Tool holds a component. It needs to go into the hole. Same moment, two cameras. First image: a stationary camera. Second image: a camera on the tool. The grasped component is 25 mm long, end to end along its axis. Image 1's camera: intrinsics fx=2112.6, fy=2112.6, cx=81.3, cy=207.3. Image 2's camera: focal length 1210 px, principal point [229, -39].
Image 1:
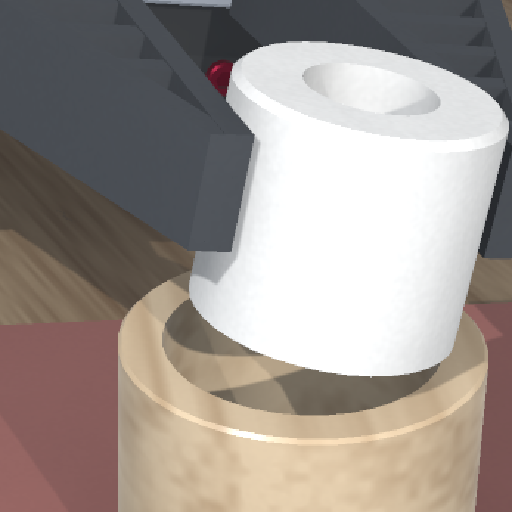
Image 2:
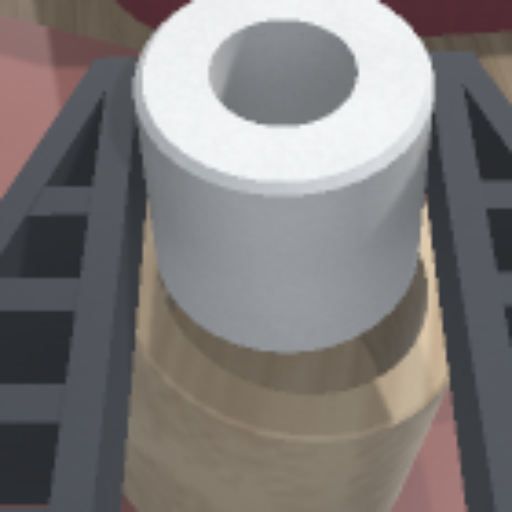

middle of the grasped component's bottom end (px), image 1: [321, 310]
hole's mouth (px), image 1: [301, 340]
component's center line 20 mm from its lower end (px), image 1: [361, 131]
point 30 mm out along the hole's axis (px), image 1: [313, 74]
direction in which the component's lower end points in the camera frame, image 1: [-0.16, 0.91, 0.39]
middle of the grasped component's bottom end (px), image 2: [286, 235]
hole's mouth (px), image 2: [294, 269]
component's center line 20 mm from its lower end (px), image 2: [283, 104]
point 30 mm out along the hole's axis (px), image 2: [348, 70]
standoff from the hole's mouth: 4 mm
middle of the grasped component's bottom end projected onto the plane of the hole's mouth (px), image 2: [280, 258]
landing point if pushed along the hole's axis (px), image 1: [319, 344]
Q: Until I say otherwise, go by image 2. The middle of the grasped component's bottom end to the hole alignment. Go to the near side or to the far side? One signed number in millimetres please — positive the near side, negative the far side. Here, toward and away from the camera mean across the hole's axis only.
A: 1
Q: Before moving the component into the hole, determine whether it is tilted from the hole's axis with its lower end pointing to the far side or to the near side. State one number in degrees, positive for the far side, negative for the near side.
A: 3
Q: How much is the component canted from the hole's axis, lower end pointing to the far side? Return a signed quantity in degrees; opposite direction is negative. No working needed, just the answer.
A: 3
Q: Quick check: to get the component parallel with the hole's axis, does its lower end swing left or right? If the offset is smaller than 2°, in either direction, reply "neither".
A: left
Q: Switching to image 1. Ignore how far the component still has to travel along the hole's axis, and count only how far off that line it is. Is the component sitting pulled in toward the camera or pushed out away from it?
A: Pulled in toward the camera, 1 mm.
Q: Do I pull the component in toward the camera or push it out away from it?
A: Push it out away from the camera, 1 mm.
